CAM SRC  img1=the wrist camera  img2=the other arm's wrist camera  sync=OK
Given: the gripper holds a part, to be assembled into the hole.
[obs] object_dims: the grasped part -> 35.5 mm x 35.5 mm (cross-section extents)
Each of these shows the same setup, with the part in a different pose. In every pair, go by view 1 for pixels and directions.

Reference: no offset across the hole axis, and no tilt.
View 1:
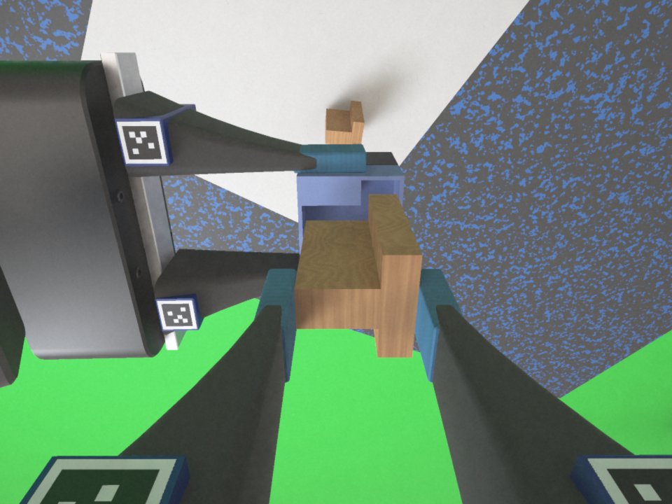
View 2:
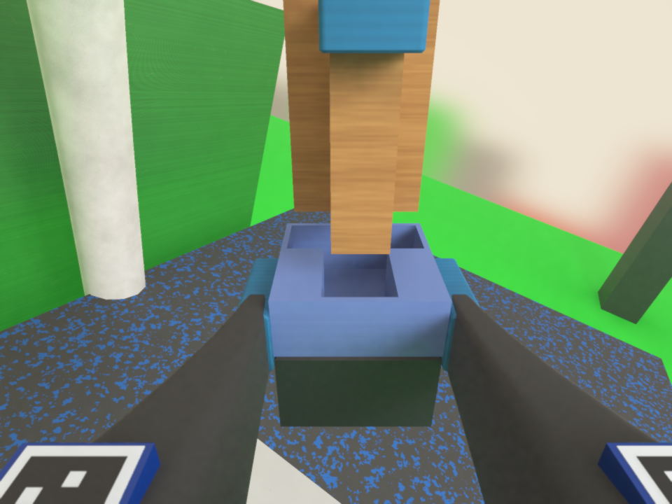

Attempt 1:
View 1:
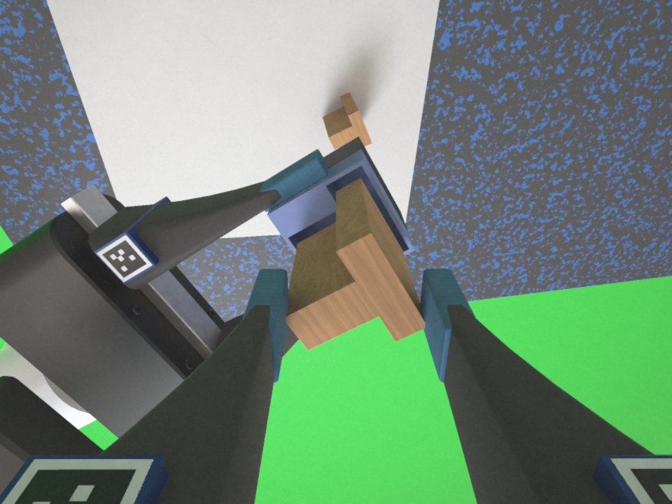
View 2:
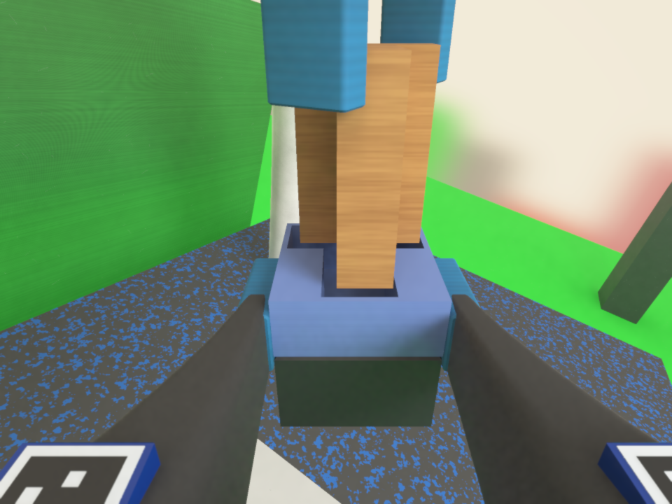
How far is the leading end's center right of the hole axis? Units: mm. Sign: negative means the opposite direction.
+1

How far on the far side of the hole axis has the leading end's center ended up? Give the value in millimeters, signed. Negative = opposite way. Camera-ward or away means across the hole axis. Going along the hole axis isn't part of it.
+1

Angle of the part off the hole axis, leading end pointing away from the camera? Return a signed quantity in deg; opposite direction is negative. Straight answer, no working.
0

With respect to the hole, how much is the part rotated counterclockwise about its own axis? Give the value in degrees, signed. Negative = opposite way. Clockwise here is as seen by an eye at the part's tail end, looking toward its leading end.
0

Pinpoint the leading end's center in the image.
[343, 236]

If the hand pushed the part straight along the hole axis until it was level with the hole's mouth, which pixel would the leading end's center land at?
[343, 235]

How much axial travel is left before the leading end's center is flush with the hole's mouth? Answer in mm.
1 mm

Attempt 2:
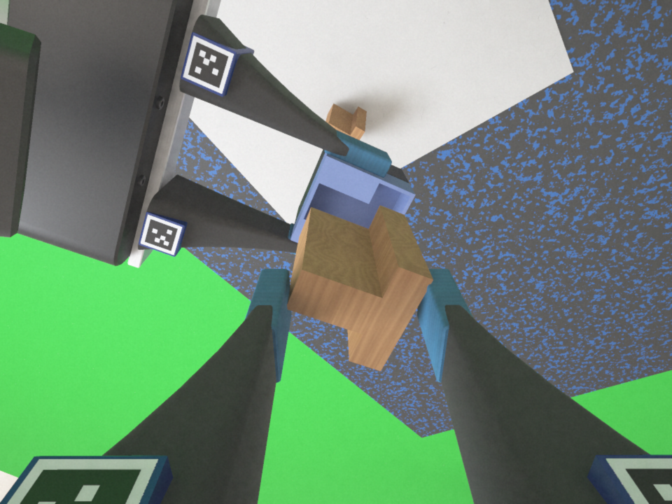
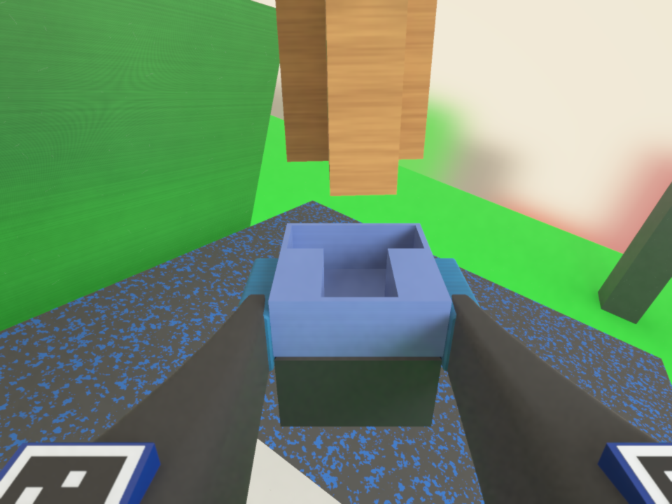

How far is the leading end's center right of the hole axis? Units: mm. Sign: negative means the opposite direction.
-3

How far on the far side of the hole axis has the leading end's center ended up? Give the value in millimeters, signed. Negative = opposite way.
-2

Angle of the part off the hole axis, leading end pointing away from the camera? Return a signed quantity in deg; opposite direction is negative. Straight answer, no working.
+1

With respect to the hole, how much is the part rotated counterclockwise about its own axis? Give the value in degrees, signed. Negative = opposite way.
+2

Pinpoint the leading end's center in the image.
[346, 237]

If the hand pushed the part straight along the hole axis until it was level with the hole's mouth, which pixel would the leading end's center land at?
[344, 214]

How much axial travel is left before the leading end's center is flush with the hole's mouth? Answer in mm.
27 mm

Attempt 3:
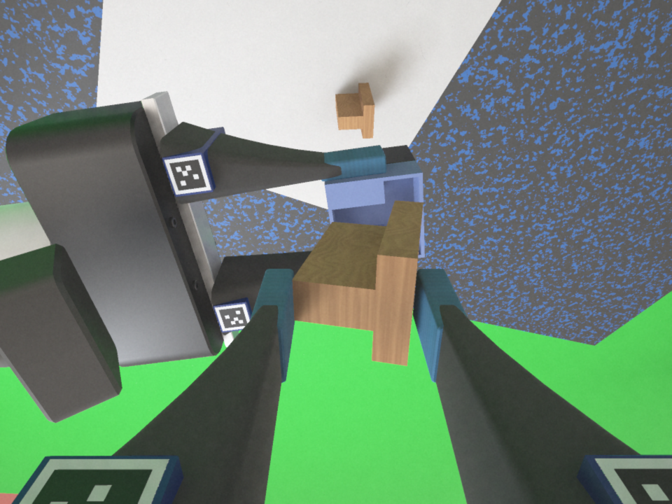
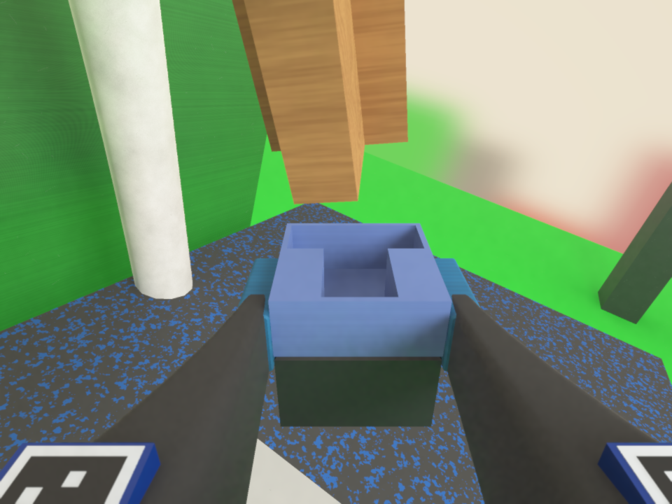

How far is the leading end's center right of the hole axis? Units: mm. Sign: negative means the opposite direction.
-3

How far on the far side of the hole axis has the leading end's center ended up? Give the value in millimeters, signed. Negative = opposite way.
-6

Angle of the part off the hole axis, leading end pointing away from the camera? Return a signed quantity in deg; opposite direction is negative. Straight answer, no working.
+9

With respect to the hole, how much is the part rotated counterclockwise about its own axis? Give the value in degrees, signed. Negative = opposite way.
-7

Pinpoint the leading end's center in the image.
[374, 241]

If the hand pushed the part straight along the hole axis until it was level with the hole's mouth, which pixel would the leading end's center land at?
[369, 212]

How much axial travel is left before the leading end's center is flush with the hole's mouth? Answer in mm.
29 mm

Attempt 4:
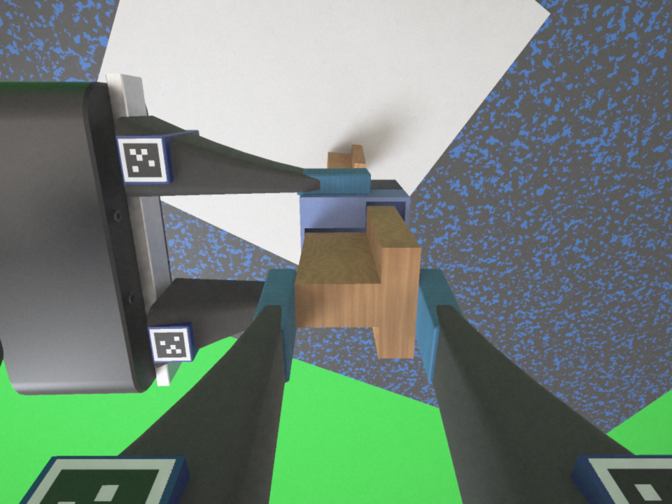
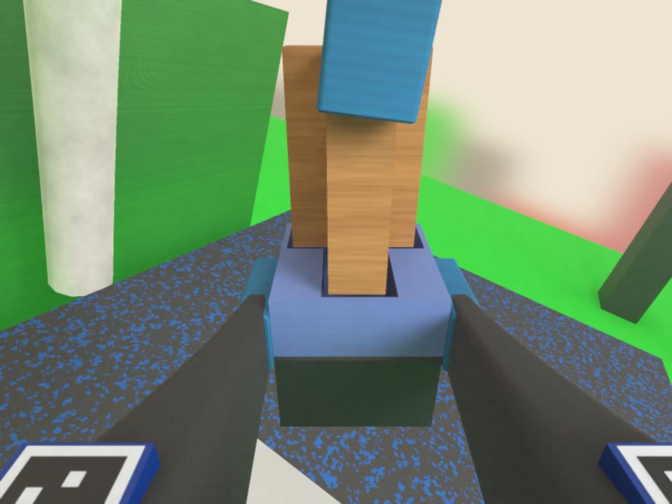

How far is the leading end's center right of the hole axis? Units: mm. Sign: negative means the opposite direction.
-2

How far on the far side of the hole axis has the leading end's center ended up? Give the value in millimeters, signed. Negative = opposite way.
-1

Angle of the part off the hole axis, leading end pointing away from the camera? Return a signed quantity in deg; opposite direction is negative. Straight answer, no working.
0

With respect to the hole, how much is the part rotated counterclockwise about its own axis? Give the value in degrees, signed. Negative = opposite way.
0

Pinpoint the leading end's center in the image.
[349, 248]

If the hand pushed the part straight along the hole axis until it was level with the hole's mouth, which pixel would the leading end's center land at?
[349, 248]

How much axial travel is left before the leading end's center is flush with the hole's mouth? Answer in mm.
0 mm
